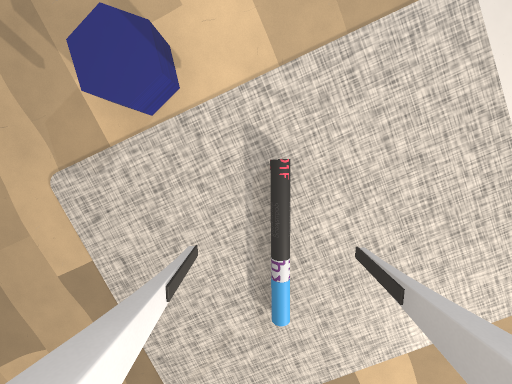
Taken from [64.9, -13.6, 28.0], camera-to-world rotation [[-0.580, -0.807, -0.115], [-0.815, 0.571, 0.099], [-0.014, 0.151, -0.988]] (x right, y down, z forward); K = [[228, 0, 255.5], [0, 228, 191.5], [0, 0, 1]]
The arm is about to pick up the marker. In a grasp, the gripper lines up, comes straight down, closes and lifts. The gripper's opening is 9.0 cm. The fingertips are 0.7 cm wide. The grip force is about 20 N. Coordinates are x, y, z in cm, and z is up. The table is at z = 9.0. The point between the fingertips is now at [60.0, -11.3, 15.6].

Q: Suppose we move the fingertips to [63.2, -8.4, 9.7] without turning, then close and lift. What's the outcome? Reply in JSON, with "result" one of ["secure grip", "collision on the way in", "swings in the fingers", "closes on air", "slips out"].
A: {"result": "collision on the way in"}

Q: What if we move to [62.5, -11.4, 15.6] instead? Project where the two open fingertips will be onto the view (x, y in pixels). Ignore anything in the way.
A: [172, 214] and [333, 215]

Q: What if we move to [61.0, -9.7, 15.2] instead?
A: [167, 249] and [319, 250]

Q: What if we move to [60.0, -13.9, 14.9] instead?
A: [236, 221] and [388, 222]
